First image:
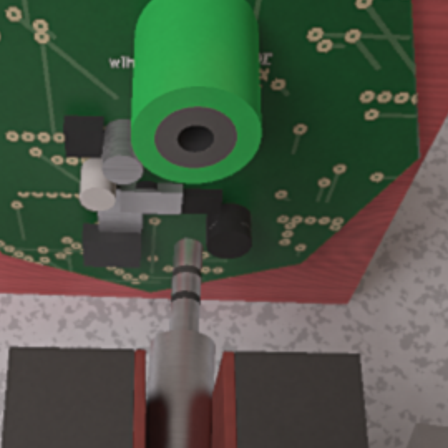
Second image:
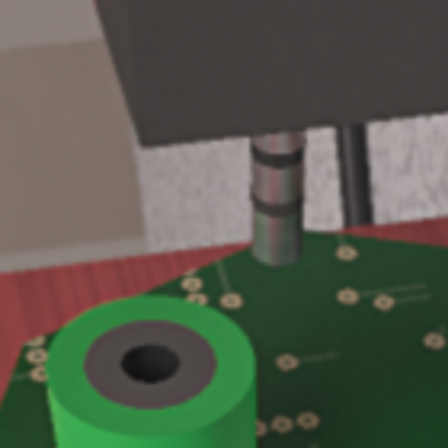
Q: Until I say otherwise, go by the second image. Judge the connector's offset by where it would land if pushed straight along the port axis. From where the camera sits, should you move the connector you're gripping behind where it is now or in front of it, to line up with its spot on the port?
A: In front
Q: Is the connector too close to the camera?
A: No.
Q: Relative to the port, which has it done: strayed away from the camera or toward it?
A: away
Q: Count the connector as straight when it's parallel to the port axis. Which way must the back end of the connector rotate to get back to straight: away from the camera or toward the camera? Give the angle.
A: Away from the camera, 2°
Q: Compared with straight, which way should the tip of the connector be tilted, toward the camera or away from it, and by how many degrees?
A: Toward the camera, 2°
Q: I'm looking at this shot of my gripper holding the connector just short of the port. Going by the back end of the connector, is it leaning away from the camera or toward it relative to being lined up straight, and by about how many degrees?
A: Toward the camera, 2°
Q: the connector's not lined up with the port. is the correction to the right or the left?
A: to the left
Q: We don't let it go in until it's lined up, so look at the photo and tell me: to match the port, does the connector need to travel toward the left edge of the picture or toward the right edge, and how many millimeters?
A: Toward the left edge, 9.1 mm
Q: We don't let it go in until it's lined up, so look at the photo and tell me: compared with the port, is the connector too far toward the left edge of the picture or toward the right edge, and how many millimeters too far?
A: Toward the right edge, 9.1 mm
